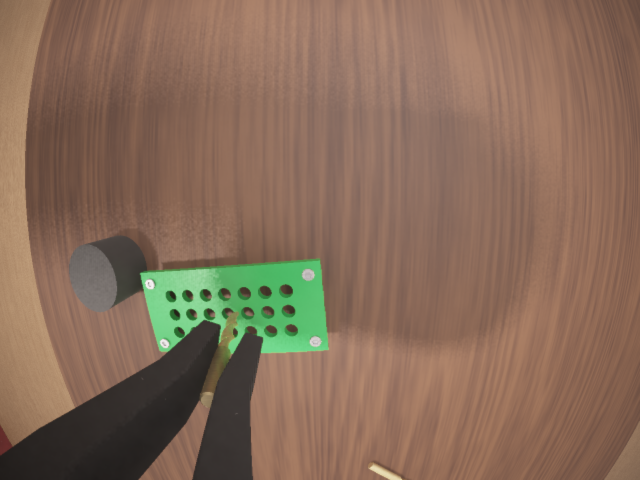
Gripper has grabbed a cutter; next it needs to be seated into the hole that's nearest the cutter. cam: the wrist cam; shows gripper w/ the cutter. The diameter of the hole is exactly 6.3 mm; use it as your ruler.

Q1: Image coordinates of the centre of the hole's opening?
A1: [228, 313]

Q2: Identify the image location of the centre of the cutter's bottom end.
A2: [234, 315]

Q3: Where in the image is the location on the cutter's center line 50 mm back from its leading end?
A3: [217, 371]

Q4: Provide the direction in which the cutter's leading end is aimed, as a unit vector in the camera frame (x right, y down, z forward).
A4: [-0.16, -0.12, 0.98]

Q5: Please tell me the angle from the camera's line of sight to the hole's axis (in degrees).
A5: 29.6°

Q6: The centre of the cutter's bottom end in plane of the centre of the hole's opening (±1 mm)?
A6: yes

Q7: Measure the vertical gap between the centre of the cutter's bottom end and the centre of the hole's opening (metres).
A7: 0.0006 m

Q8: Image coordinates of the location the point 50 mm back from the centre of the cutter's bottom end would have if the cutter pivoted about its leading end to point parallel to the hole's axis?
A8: [191, 375]

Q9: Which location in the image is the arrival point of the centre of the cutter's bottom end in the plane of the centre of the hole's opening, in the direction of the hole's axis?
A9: [234, 315]

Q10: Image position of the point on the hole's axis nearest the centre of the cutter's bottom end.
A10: [227, 314]

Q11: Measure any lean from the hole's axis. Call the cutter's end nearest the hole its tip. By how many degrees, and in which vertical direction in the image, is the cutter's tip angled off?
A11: 2.5° down

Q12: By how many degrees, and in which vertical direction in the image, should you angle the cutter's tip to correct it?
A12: 2.5° up

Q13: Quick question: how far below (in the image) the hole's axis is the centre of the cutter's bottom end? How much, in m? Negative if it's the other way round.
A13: 0.0005

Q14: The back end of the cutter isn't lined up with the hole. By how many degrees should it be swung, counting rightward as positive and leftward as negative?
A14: -10.2°

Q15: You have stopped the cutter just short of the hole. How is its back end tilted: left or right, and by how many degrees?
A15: Right, 10.2°

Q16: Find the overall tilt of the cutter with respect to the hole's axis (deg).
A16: 10.5°
